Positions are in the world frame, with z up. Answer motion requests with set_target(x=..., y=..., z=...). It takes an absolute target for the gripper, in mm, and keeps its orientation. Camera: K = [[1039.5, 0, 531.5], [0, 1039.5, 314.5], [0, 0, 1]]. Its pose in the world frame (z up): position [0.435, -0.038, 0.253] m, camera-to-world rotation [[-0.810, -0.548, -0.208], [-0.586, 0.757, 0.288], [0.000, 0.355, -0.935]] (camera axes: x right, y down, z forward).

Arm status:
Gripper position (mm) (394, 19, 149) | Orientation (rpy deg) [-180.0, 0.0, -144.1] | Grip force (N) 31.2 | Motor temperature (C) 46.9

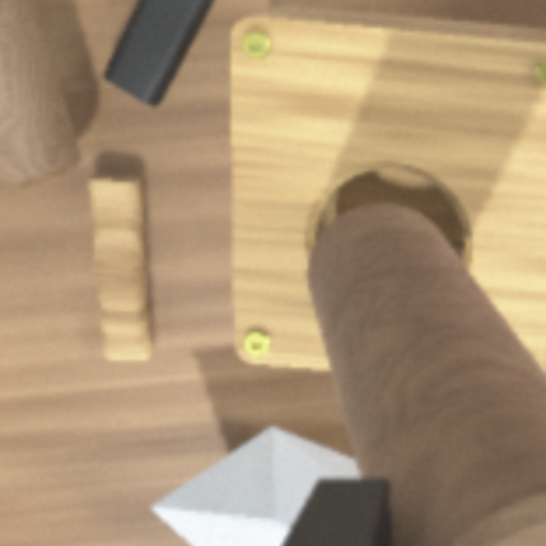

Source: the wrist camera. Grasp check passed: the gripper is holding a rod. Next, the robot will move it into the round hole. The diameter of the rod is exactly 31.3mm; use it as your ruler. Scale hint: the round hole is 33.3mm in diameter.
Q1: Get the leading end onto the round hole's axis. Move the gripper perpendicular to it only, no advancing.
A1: set_target(x=395, y=15, z=149)

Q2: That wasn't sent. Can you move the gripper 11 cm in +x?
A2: set_target(x=504, y=19, z=149)

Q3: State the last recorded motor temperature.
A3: 46.9 C
